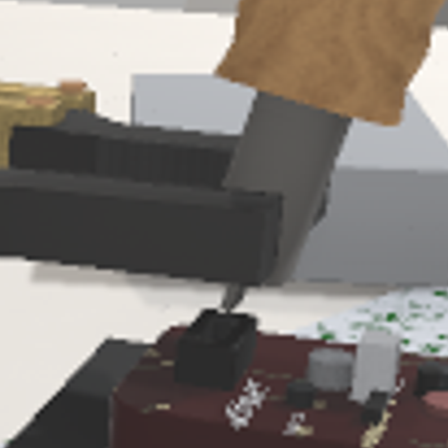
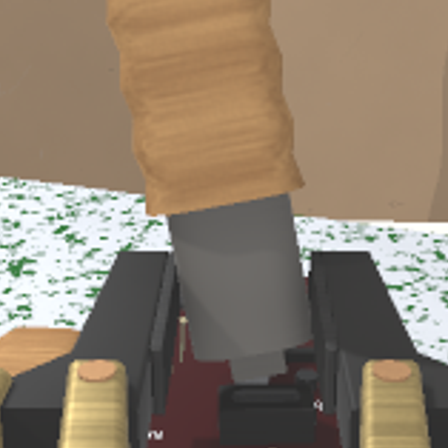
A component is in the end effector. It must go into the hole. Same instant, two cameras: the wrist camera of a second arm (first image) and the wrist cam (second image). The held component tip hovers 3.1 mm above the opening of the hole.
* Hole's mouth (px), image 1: [218, 326]
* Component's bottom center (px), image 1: [230, 305]
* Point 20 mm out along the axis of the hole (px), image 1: [232, 192]
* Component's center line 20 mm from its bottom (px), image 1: [279, 172]
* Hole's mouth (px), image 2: [266, 395]
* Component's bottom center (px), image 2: [260, 376]
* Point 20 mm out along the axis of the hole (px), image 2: [267, 285]
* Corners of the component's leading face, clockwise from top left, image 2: [234, 379], [285, 370], [286, 372], [234, 382]
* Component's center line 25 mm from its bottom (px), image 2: [232, 229]
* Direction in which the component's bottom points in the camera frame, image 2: [0.18, 0.97, 0.16]
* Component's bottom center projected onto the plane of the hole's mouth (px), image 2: [260, 392]
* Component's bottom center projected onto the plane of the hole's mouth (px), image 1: [228, 325]
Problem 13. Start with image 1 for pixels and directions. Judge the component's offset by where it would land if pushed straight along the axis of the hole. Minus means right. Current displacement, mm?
-1.3 mm
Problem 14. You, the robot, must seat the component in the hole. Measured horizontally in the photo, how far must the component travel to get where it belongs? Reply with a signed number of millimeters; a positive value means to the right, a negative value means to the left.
-1.3 mm
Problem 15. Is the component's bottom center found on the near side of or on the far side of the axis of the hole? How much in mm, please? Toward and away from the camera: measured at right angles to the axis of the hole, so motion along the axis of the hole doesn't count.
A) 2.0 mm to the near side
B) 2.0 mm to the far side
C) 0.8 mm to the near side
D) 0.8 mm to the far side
D
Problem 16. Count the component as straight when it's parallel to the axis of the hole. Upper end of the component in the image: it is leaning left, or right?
right
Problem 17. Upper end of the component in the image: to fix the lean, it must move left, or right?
left
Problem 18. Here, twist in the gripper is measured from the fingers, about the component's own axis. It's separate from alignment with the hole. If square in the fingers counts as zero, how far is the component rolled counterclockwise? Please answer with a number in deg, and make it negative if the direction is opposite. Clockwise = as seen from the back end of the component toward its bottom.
+0.7
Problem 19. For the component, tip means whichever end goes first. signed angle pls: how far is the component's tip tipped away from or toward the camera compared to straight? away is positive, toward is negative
-7.8°
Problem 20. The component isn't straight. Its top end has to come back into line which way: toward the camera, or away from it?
toward
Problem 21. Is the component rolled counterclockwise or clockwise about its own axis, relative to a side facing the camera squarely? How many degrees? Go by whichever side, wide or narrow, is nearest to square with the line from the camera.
Hard to tell from this view: probably between 19.0° clockwise and 13.0° counterclockwise. I'd look again from closer, or from another side.
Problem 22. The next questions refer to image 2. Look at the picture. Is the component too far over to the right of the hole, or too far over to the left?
left
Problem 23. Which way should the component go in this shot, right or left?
It should go right.
